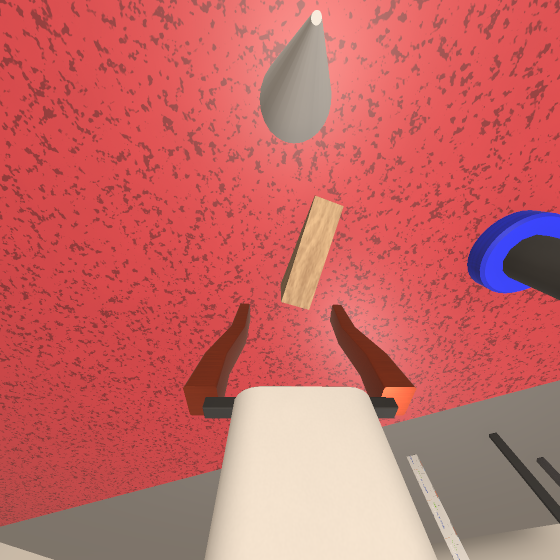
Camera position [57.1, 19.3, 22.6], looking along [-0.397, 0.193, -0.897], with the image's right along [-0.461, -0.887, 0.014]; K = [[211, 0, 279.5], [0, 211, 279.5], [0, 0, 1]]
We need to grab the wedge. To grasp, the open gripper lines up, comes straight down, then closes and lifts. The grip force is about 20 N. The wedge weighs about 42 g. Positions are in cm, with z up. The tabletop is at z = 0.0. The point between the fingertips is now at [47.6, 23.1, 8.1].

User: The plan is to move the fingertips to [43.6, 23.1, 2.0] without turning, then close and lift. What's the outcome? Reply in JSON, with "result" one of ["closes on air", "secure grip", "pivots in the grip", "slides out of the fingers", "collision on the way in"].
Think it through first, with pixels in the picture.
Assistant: Open fingertips: [273, 307] and [330, 308]
Their height above the table: 2.0 cm
Way in: clear.
Between the pads: nothing. They close 0.3 cm to the side of it.
Answer: {"result": "closes on air"}
